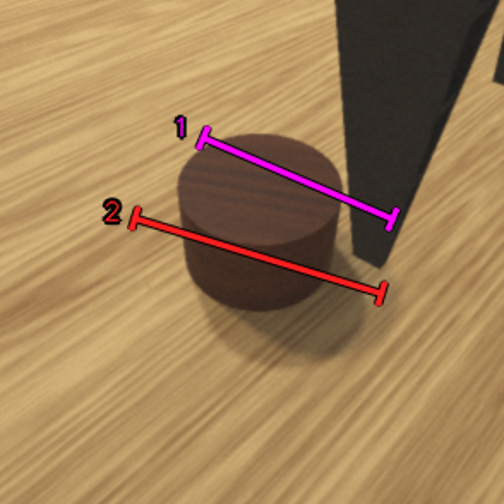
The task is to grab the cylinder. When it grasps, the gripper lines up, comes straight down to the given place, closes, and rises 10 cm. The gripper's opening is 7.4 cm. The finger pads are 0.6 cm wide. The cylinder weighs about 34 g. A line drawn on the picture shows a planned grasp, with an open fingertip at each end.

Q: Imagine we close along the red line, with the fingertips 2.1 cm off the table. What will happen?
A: It slips out as the fingers close.
